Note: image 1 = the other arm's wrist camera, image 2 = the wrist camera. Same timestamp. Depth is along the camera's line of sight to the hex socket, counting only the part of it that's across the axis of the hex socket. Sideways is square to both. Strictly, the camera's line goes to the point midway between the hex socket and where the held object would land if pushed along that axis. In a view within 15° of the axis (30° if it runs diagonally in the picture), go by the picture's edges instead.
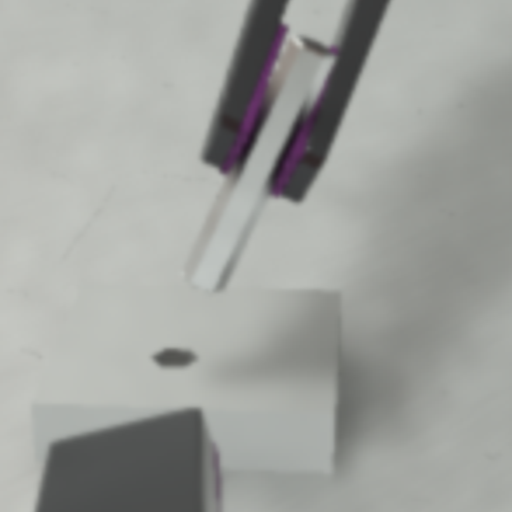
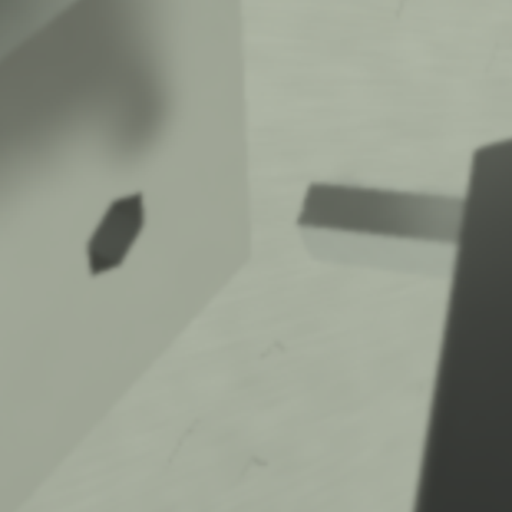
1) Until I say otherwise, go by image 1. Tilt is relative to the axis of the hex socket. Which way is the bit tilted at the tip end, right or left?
Left
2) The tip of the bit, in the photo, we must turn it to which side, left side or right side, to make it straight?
right
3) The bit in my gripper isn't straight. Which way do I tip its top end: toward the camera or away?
Away from the camera.
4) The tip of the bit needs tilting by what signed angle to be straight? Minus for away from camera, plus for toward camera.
+3°
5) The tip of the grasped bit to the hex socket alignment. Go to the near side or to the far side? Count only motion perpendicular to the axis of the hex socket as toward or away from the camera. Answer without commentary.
Far side
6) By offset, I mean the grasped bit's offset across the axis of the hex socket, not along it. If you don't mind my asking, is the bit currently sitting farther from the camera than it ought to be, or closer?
closer
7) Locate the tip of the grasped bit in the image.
(202, 282)
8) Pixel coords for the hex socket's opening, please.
(174, 357)
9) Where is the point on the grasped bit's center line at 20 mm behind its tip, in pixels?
(248, 185)
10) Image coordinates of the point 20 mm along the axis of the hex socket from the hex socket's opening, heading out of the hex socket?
(172, 256)
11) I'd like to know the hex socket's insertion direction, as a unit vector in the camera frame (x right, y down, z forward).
[0.03, 0.91, 0.41]
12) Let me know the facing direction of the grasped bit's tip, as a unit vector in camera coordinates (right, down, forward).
[-0.38, 0.82, 0.42]
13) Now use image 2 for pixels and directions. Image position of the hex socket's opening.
(116, 233)
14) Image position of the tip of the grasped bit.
(321, 217)
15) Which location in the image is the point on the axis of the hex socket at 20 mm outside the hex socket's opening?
(291, 323)
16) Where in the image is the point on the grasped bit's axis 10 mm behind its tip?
(407, 227)
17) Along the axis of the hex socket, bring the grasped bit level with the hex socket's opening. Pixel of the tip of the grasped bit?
(163, 141)
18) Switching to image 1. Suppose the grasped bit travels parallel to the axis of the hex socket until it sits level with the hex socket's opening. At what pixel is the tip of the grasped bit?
(203, 376)
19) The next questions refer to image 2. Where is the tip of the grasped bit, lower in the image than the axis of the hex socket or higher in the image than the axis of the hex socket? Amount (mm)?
Higher, 9.6 mm
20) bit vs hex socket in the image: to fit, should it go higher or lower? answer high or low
low
